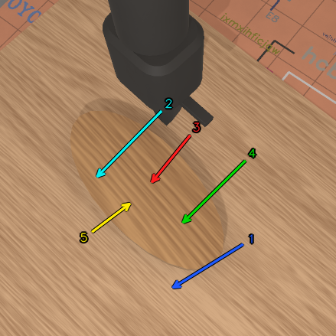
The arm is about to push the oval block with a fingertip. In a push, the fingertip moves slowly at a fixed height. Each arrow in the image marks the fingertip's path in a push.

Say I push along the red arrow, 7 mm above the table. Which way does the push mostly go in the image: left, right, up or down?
down

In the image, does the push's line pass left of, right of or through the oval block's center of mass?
Through it

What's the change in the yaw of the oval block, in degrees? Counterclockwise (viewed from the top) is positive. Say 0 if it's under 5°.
0
